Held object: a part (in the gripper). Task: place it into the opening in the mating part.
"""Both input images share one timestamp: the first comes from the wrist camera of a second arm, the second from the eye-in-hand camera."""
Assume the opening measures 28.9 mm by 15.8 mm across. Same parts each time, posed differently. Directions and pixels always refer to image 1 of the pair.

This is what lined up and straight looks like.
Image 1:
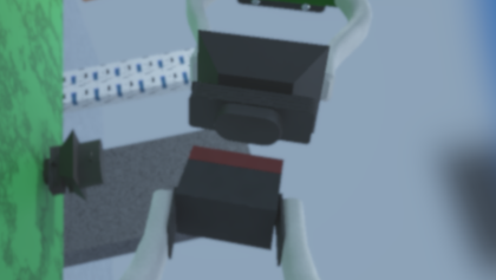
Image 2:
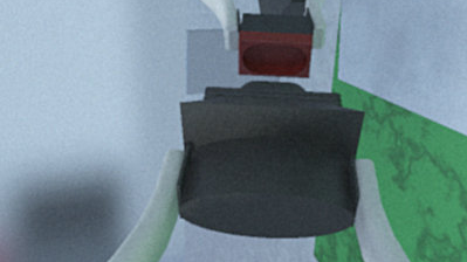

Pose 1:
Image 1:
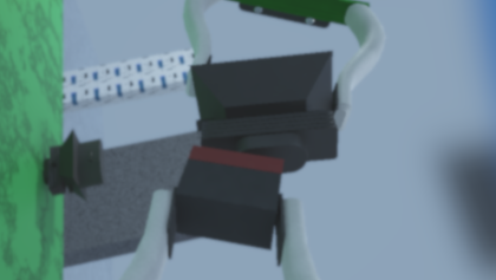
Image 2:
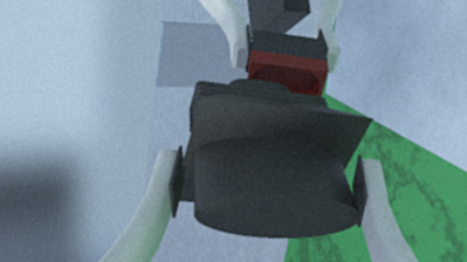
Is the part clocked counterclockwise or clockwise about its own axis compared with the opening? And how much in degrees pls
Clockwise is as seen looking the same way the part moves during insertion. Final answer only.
Clockwise, 8.9°
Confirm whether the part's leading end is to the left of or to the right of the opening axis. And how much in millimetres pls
Right, 11.6 mm
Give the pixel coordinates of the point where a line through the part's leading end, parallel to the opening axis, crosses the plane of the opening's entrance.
[268, 177]
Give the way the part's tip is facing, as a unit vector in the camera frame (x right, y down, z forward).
[-0.01, 0.58, -0.82]

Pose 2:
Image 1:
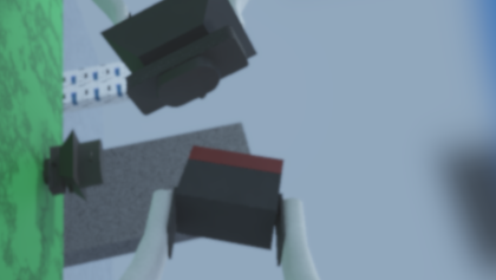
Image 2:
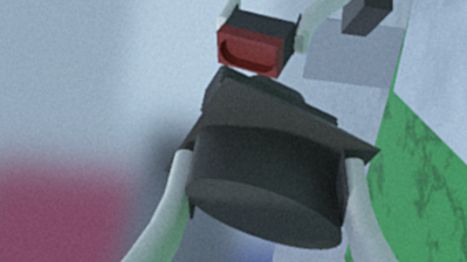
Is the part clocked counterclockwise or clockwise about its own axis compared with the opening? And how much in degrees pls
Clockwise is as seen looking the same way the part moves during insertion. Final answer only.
Clockwise, 27.8°
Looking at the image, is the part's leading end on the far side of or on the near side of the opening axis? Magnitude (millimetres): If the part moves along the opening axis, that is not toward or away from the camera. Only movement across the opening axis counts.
Near side, 4.4 mm
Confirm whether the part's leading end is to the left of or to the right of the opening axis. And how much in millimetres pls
Left, 28.2 mm
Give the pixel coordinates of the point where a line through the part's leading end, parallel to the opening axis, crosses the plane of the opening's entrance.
[165, 137]
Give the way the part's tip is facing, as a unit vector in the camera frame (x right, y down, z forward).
[0.14, 0.60, -0.79]

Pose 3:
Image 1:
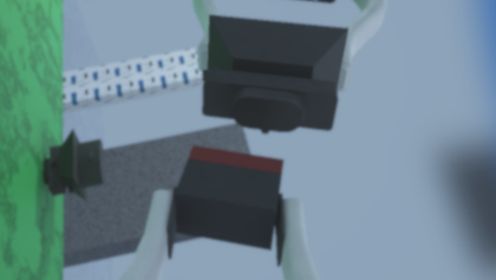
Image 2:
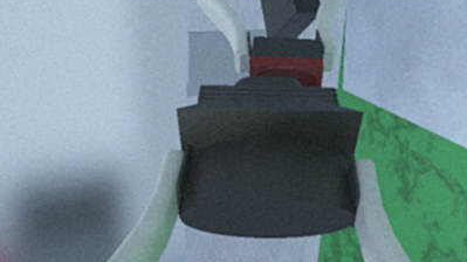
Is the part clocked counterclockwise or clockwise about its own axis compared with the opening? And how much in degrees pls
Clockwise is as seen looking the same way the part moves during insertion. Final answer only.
0.0°
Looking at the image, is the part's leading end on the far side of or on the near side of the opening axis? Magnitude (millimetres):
Near side, 13.1 mm
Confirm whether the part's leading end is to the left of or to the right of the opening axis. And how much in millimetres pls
Right, 6.3 mm
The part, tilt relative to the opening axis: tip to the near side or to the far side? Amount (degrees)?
Near side, 4.4°
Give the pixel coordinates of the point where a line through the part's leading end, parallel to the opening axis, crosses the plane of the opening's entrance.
[260, 148]
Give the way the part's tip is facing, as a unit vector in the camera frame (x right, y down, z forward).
[-0.15, 0.50, -0.85]

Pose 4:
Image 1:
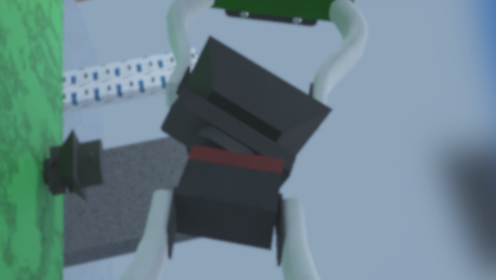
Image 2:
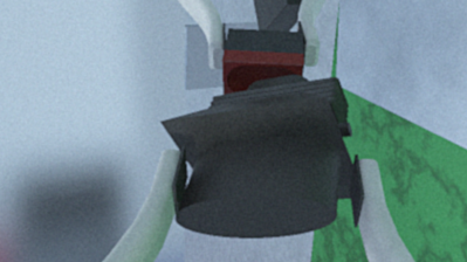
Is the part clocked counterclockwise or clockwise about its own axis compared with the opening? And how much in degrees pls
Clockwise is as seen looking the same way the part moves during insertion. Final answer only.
Counterclockwise, 22.4°
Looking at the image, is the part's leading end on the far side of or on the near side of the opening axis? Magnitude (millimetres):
Far side, 1.8 mm
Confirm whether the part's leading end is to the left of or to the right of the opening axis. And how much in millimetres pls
Left, 7.6 mm
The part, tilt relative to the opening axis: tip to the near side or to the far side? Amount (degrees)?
Near side, 2.0°
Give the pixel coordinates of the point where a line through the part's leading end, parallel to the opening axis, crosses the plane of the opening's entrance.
[215, 169]
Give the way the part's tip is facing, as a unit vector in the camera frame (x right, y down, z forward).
[-0.33, 0.49, -0.81]
